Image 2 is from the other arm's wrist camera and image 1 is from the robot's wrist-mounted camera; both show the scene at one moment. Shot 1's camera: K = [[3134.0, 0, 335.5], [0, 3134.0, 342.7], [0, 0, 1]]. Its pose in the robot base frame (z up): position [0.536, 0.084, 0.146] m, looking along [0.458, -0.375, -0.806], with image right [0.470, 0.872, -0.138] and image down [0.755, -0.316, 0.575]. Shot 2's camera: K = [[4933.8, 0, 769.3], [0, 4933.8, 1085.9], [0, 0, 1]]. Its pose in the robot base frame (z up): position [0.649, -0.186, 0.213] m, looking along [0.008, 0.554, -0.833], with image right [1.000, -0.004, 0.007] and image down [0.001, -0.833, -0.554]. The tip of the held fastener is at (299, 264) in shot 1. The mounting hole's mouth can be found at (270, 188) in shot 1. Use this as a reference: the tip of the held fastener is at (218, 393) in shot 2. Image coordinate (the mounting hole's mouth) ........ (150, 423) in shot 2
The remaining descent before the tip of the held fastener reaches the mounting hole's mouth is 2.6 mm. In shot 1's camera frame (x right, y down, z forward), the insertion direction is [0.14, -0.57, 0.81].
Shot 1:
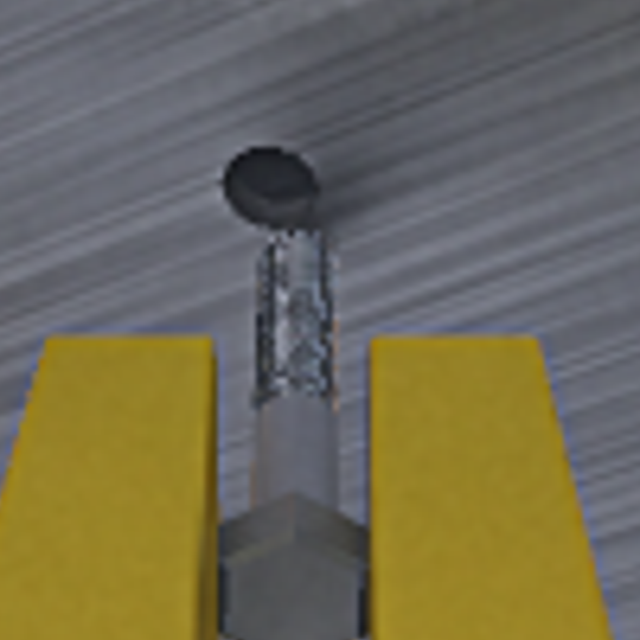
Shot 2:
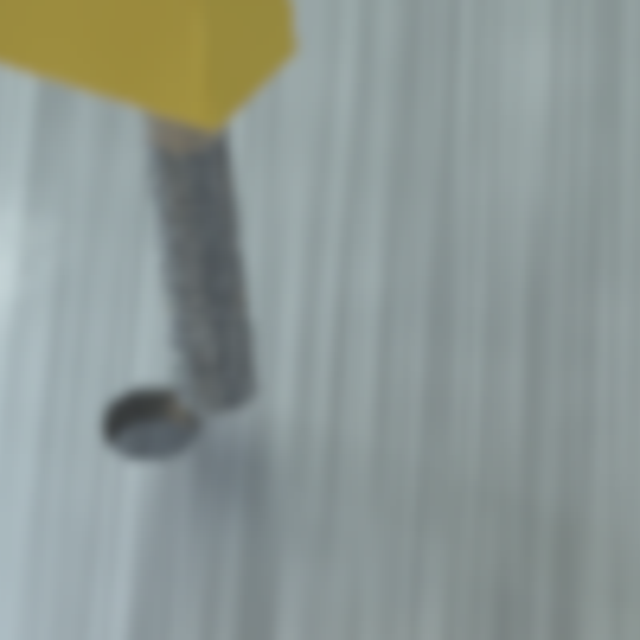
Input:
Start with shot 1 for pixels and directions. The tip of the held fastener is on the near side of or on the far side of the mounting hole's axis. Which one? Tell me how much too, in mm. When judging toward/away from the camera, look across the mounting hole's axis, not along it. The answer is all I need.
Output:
3 mm to the far side

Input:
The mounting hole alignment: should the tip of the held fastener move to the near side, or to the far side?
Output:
Near side

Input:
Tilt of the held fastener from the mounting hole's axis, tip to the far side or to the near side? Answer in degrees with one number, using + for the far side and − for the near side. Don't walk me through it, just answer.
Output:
7

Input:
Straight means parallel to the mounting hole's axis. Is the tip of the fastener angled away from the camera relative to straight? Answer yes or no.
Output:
yes
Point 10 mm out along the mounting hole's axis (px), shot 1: (244, 279)
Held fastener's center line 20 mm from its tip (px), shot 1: (296, 436)
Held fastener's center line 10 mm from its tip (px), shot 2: (201, 258)
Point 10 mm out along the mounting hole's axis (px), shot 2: (134, 310)
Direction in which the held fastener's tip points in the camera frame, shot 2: [0.01, 0.68, 0.73]
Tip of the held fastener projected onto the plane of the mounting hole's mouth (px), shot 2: (221, 422)
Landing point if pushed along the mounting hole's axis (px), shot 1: (305, 241)
